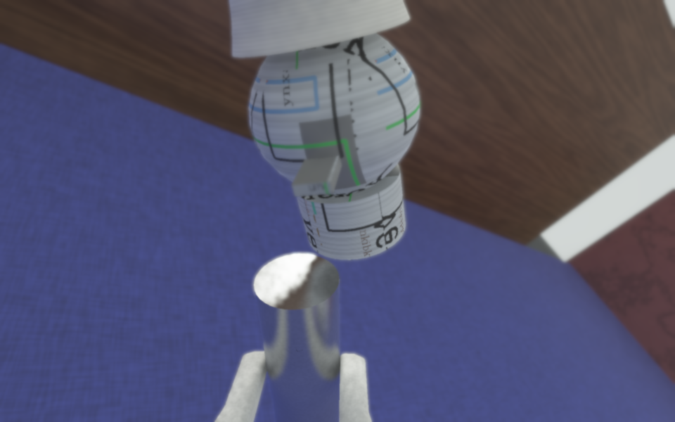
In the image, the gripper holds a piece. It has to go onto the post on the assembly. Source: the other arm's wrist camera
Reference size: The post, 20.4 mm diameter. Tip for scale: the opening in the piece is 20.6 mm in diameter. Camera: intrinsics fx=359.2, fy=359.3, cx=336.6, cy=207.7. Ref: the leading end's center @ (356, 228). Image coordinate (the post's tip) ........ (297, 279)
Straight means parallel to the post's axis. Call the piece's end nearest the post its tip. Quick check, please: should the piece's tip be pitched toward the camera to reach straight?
Yes

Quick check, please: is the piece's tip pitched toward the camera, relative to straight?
No

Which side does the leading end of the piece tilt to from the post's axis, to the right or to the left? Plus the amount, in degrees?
10° right

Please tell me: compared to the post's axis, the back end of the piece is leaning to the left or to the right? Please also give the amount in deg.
10° left

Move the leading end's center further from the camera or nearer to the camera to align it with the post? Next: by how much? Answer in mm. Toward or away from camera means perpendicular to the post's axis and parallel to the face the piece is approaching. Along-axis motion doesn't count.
8 mm nearer

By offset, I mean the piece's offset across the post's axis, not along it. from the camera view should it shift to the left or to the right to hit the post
to the left

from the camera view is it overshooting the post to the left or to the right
to the right

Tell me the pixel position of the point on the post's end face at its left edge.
(254, 280)

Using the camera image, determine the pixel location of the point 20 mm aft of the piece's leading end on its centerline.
(342, 155)

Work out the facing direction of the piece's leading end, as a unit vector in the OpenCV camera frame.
[0.18, 0.84, 0.51]

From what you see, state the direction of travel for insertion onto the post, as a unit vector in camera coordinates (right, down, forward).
[0.01, 0.88, 0.48]

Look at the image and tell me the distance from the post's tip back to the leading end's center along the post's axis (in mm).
9

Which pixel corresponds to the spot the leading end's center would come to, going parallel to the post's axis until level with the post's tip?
(355, 257)

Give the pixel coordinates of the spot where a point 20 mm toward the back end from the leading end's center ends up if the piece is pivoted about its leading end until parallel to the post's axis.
(357, 152)
